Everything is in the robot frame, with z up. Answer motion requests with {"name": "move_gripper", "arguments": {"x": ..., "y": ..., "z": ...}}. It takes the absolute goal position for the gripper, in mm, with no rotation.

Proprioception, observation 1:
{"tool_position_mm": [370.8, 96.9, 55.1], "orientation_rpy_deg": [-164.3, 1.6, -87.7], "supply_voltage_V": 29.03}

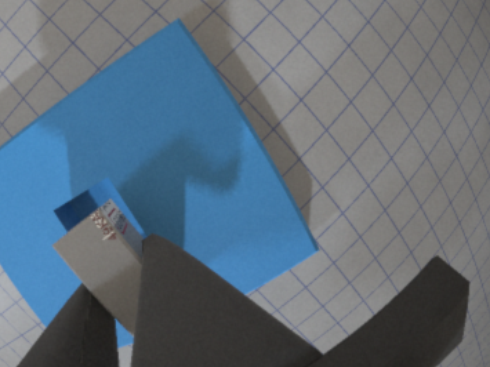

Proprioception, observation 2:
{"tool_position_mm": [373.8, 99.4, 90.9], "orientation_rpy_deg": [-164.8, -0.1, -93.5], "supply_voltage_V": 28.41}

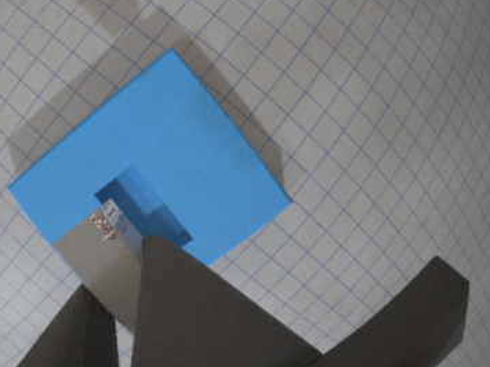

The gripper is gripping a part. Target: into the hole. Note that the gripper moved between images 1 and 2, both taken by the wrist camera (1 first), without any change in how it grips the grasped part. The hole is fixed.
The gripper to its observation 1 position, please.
{"name": "move_gripper", "arguments": {"x": 370.8, "y": 96.9, "z": 55.1}}
